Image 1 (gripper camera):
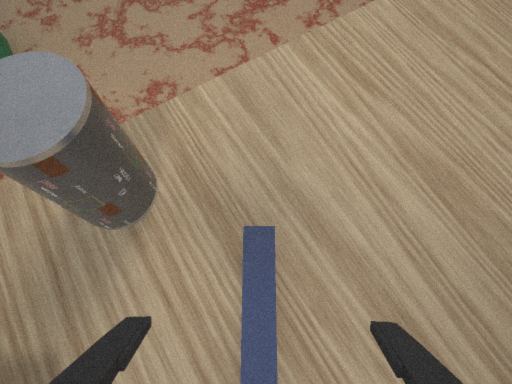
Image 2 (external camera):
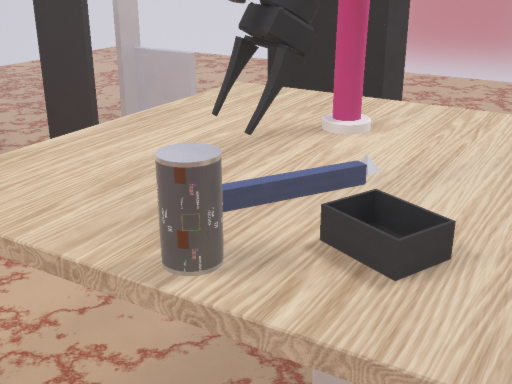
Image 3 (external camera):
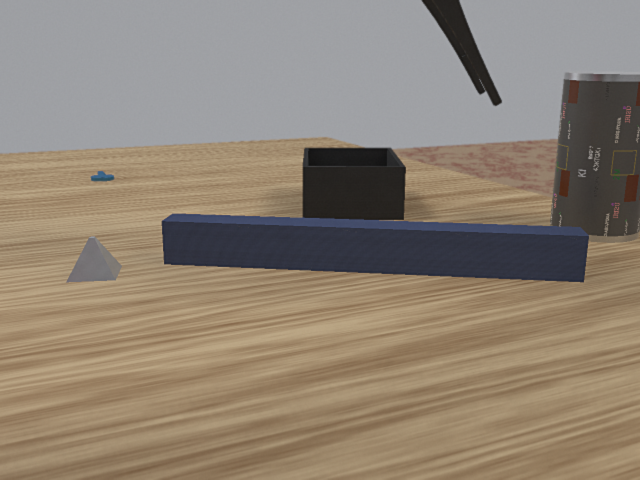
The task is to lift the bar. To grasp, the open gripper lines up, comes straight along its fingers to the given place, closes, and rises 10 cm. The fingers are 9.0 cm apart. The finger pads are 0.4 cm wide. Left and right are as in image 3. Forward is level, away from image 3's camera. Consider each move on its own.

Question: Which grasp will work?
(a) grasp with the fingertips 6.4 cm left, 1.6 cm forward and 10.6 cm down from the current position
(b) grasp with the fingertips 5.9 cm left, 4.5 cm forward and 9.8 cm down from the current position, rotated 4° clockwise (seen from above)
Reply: (a)

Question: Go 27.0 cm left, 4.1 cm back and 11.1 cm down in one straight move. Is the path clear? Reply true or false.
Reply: false

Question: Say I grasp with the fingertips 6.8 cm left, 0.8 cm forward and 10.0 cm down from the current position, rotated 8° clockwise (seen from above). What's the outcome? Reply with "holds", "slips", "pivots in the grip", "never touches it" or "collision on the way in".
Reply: holds

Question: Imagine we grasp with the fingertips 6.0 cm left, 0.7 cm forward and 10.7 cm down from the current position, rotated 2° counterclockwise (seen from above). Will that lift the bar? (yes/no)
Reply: yes

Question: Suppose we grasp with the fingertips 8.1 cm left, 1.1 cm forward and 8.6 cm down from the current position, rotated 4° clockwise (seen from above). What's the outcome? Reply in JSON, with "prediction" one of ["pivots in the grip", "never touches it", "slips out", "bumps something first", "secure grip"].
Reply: {"prediction": "secure grip"}

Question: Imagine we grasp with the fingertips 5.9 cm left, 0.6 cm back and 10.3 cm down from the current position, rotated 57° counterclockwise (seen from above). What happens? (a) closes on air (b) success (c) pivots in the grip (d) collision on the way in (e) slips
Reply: d
